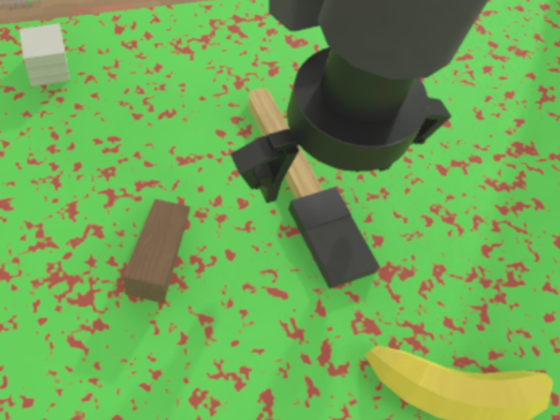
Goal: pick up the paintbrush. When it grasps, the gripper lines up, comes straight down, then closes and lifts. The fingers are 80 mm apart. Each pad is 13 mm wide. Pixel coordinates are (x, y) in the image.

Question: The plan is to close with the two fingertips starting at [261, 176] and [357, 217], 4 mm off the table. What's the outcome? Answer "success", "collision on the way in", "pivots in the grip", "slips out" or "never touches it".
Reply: success
